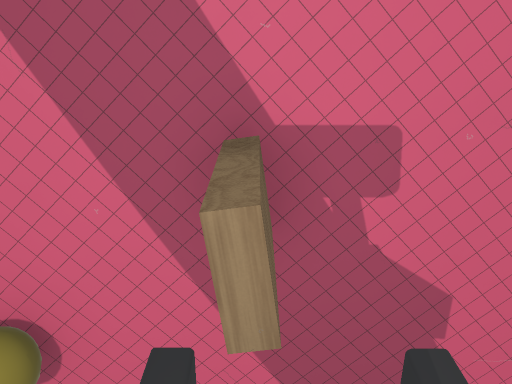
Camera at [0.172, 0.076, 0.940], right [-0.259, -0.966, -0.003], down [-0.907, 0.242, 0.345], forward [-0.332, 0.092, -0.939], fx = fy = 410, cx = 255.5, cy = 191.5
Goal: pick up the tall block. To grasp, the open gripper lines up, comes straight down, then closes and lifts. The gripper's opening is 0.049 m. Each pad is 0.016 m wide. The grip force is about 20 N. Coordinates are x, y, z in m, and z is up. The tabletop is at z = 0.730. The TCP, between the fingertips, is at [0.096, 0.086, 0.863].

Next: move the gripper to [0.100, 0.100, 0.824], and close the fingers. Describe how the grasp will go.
It's held firmly, and lifts cleanly.

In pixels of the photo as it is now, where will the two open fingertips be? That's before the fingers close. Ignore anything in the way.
[167, 284] and [315, 285]

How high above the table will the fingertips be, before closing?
0.094 m

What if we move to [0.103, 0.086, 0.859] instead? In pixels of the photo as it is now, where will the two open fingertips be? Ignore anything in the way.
[191, 344] and [391, 345]
